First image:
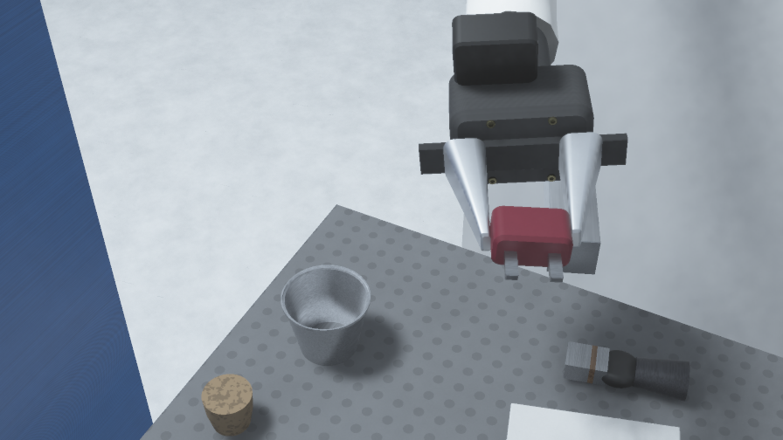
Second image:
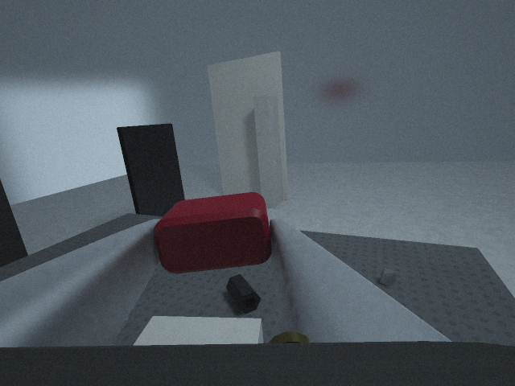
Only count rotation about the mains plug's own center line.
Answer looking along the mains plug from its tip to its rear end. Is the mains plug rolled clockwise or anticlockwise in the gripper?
clockwise

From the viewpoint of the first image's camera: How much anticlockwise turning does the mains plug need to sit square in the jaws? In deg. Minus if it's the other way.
7

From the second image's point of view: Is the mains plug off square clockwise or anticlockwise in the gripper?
anticlockwise

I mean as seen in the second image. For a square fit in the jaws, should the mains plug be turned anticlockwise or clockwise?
clockwise
